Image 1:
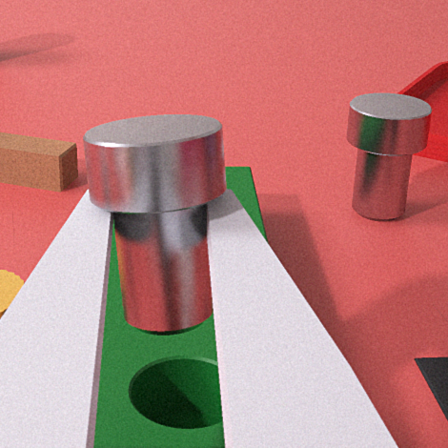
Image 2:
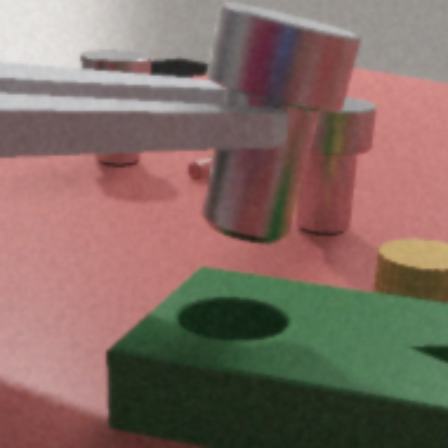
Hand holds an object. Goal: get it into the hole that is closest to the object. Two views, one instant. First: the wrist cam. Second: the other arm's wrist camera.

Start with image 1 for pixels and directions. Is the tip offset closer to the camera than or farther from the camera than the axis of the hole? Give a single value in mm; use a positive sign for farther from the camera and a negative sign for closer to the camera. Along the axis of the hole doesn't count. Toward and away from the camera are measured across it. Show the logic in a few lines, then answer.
Image 1: tip at (169, 319), hole at (186, 389)
Image 2: tip at (243, 231), hole at (232, 317)
Let g be the gap along the axis, d the offset away from image 1's camera, and s the offset to the right in image 1
s ≈ -4.0 mm
In image 1 it looks 15.1 mm out along the axis: 0.79 g + 0.62 d + 0.01 s = 15.1
In image 2 it looks 1.5 mm across the axis (right is positive): 0.95 d - 0.31 s = 1.5
Solving: g = 18.9 mm, d = 0.3 mm
Answer: 0.3
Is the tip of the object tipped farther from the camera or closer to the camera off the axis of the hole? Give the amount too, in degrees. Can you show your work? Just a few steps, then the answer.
If it were straight, the object would be seen about 57° from end-on
It's seen about 65° from end-on
Its tail end leans 65 - 57 = 8° farther from the camera, so its tip points closer to the camera
Answer: Closer, 8°
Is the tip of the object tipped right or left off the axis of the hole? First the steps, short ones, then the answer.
Tip at (169, 319)
30 mm back along its center line: (157, 189)
If it were straight, that would be at (170, 197)
The difference has a component of 12.8 px left
At about 4.77 px/mm, that's 12.8 / 4.77 = 2.7 mm
Its tail end leans asin(2.7 / 30) = 5° that way, so its tip points right
Answer: Right
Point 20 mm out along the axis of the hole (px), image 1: (187, 316)
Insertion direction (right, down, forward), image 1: [0.00, 0.91, 0.42]
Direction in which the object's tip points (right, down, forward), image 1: [0.08, 0.96, 0.27]
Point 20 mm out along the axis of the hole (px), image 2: (236, 231)
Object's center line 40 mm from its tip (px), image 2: (287, 37)
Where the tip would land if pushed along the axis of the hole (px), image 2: (239, 312)
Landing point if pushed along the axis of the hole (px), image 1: (168, 388)
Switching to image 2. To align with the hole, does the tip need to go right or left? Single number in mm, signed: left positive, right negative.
1.5
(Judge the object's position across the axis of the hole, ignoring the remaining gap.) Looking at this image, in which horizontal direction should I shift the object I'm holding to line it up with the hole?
To the left.
